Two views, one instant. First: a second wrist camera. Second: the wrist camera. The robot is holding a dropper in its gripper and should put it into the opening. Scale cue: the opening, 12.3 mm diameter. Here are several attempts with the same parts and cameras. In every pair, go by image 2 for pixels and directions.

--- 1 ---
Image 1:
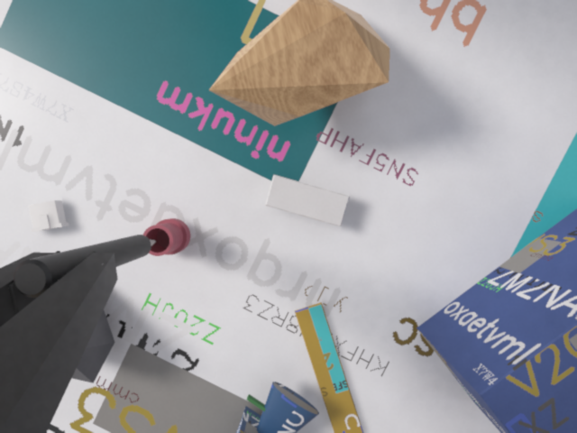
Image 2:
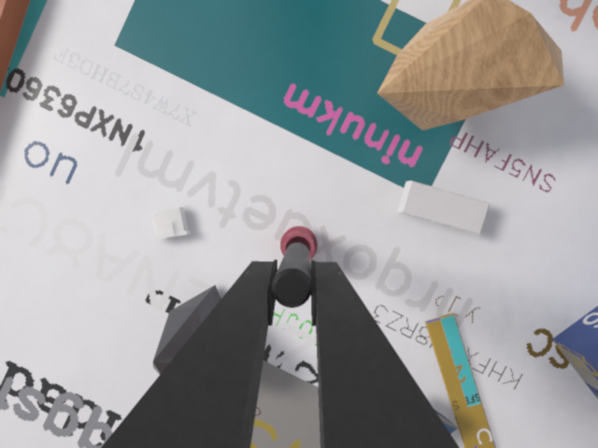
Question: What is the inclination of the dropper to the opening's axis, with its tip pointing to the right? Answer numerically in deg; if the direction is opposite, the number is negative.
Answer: 0
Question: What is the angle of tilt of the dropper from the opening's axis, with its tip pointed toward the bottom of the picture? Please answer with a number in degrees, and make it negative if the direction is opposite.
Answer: 0

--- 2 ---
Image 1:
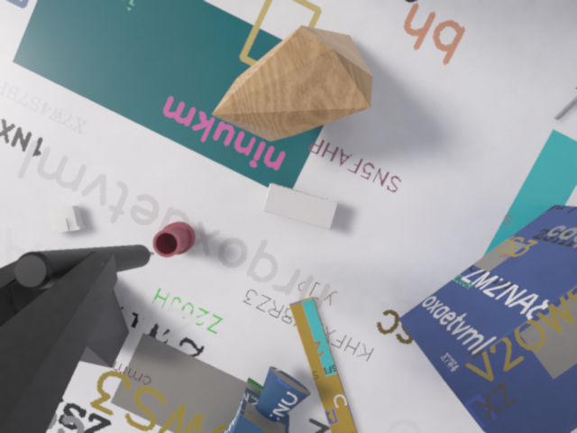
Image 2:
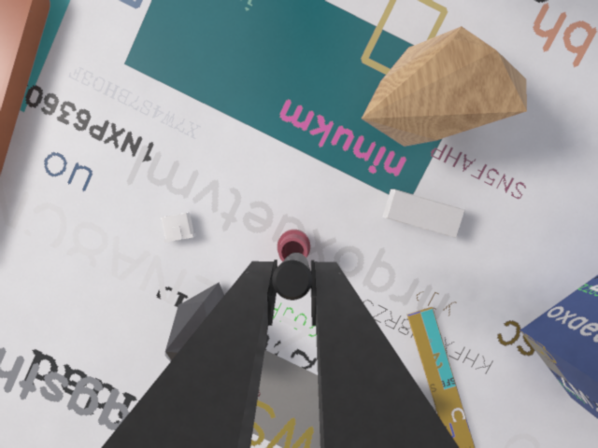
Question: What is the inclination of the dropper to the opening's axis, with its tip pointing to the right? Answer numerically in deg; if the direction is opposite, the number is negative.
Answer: 0
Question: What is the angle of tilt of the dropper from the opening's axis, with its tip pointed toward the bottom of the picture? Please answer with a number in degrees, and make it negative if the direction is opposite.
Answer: 8

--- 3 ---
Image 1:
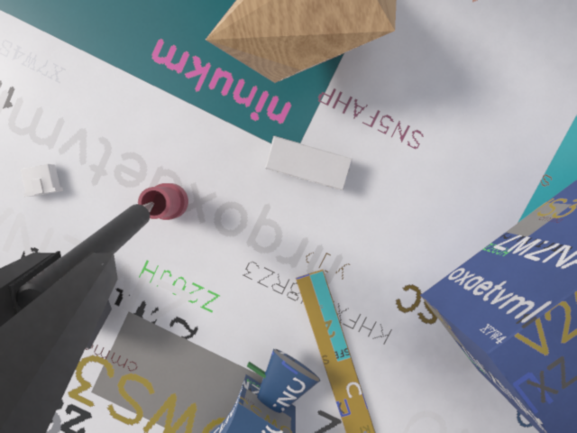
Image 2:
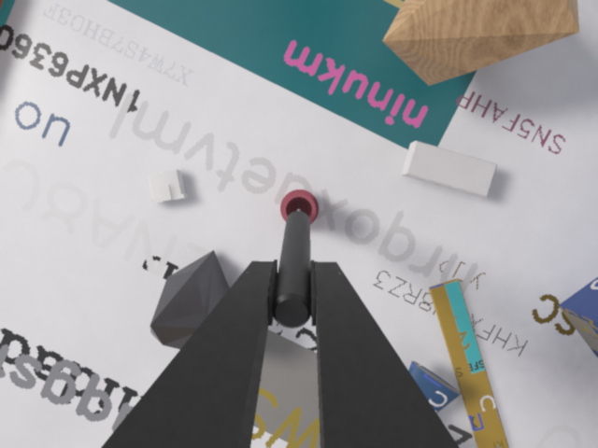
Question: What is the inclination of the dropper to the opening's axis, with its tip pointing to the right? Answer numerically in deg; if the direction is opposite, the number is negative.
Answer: 0
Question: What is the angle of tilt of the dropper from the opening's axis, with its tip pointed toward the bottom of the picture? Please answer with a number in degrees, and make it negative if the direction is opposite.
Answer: -14

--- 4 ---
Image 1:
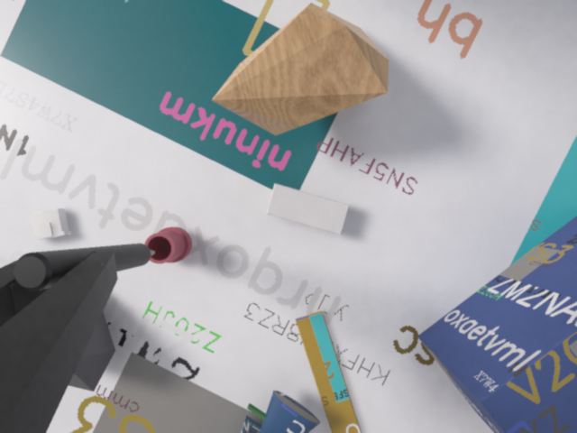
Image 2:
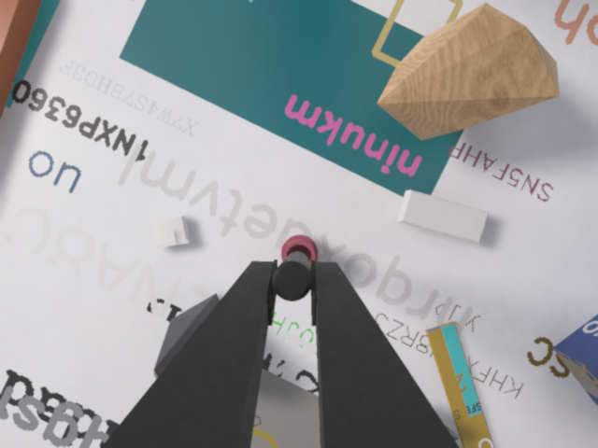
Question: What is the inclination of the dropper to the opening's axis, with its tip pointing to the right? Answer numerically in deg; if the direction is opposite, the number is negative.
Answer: 0
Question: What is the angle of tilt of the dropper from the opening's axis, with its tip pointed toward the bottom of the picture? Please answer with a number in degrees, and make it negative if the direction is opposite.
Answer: 3

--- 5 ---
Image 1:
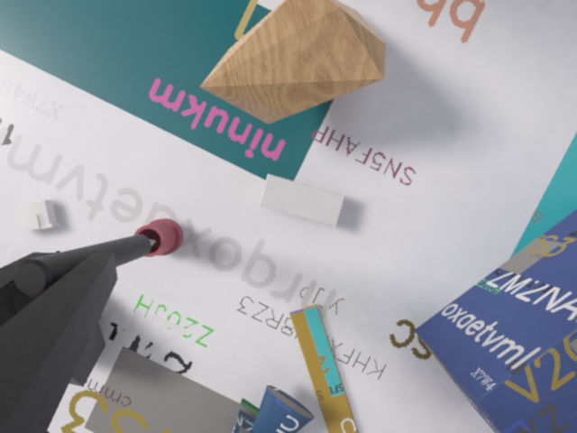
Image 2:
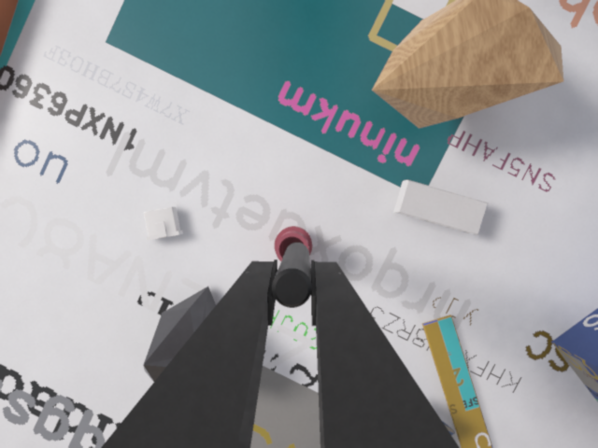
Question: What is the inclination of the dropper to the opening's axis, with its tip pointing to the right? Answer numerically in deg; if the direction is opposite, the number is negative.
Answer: 0
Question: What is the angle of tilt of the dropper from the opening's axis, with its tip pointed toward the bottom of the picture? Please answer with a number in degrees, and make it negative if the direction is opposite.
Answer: 0
